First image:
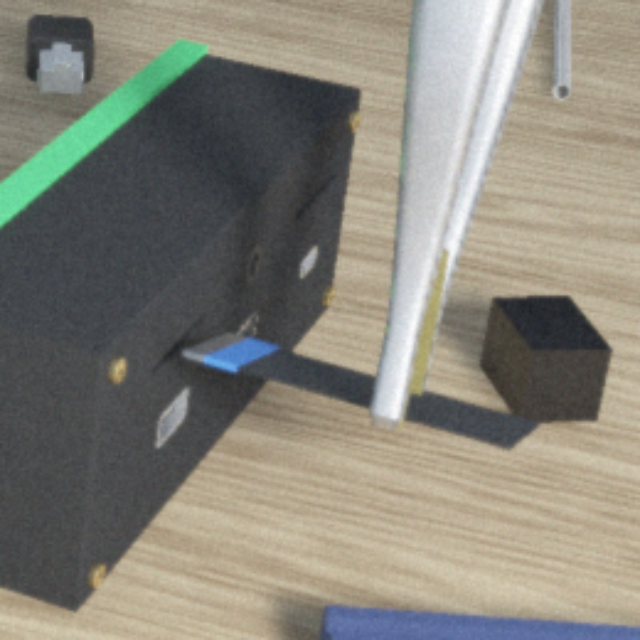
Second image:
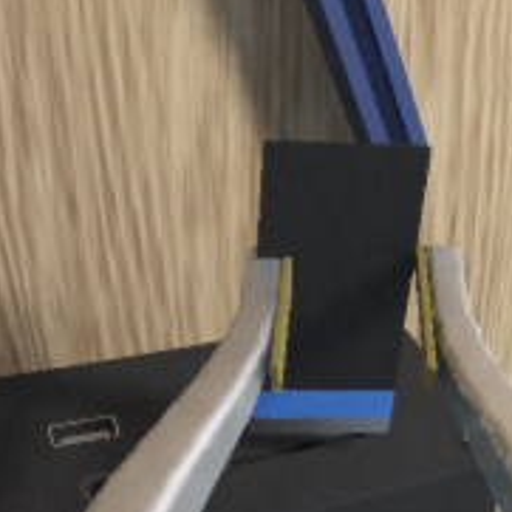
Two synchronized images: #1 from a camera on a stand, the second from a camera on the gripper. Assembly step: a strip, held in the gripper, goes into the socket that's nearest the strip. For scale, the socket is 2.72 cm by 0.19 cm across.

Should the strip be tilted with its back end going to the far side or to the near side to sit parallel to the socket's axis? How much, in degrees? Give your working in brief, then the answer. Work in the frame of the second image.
Tip at (318, 431)
50 mm back along its center line: (343, 194)
If it were straight, that would be at (344, 196)
The difference has a component of 1.5 px to the far side
At about 2.93 px/mm, that's 1.5 / 2.93 = 0.5 mm
Its back end leans asin(0.5 / 50) = 1° that way, so its tip points to the near side
Answer: Near side, 1°
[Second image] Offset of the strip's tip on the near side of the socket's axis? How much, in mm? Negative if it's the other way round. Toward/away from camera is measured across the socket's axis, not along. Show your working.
The second image: tip at (318, 431), socket at (298, 447)
The first image: tip at (206, 344), socket at (180, 343)
Let g be the gap along the axis, d the offset away from the second image's camera, and s the offset to the right in the second image
s ≈ 3.3 mm
In the second image it looks 3.3 mm out along the axis: 0.73 g + 0.69 d - 0.01 s = 3.3
In the first image it looks -1.1 mm across the axis (down is positive): 1.0 d + 0.04 s = -1.1
Solving: g = 5.7 mm, d = -1.2 mm
Answer: 1.2
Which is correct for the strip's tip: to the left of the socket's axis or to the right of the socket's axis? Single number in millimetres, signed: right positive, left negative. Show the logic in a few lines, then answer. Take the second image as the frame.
Tip at (318, 431), socket at (298, 447)
Gap along the axis ≈ 5.8 mm
Pushed straight in, it lands at (315, 453)
Its miss has a component of 17.4 px right
Scale that way ≈ 5.22 px/mm
Offset = 17.4 / 5.22 = 3.3 mm
Answer: 3.3
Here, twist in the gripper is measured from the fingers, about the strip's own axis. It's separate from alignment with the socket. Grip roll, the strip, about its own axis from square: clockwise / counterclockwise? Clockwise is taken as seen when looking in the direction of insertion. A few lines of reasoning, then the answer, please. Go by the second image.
Across its tip, its midline runs from (247, 431) to (387, 430)
Square in the fingers, that would run from (248, 425) to (388, 437)
So it's rolled about 8° counterclockwise
Answer: Counterclockwise
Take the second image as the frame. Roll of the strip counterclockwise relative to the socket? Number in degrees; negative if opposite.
-18
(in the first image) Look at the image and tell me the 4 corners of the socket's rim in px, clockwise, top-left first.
(208, 309), (207, 318), (152, 378), (153, 369)
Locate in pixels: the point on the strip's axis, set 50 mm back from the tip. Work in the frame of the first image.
(474, 421)
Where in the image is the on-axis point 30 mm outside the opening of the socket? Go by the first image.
(335, 386)
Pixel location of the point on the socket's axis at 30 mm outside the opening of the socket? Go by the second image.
(311, 322)
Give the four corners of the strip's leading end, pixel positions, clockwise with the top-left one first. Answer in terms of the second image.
(247, 429), (386, 428), (387, 432), (248, 433)
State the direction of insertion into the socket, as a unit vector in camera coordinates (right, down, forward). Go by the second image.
[-0.09, 0.88, 0.47]
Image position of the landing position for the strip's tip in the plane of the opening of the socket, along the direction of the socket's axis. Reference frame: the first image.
(177, 336)
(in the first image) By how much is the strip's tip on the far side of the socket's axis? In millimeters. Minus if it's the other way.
-3.4
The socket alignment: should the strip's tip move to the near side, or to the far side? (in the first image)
Far side
